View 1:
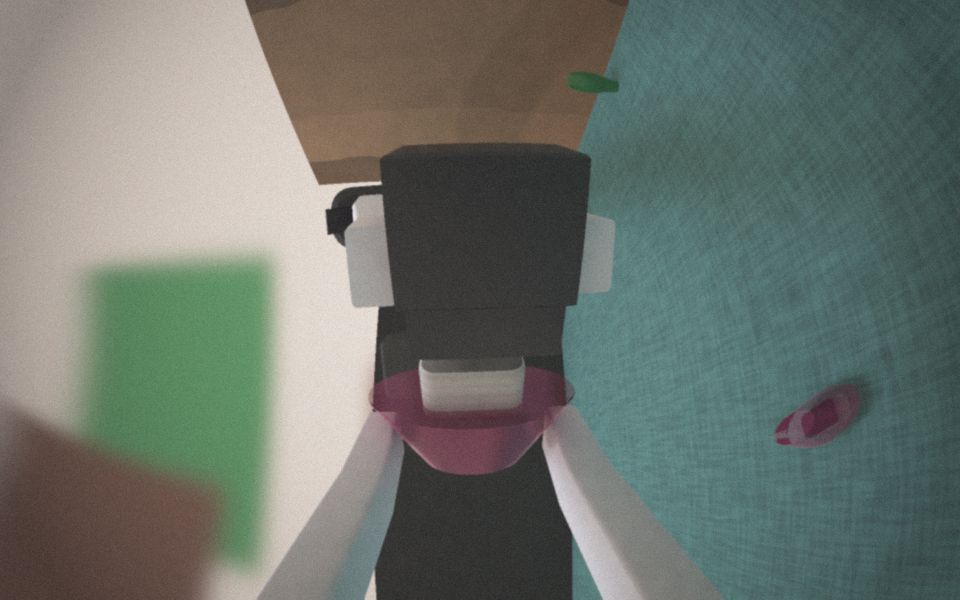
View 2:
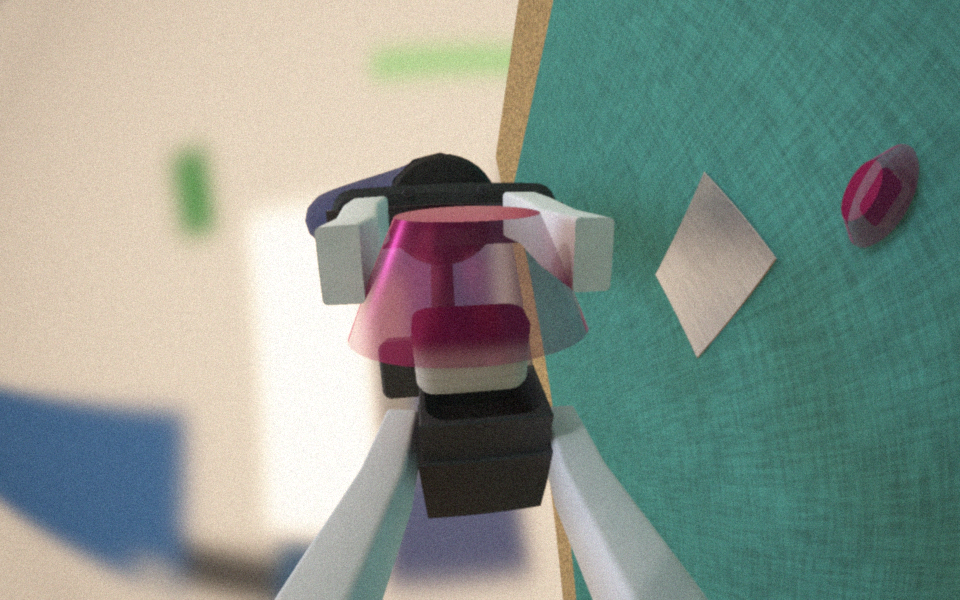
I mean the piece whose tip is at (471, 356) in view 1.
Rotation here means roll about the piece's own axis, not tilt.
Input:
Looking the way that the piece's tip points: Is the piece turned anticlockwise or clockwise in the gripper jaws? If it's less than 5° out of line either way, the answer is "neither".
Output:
neither
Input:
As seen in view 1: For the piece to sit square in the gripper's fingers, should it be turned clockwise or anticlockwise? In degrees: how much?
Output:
Clockwise, 1°
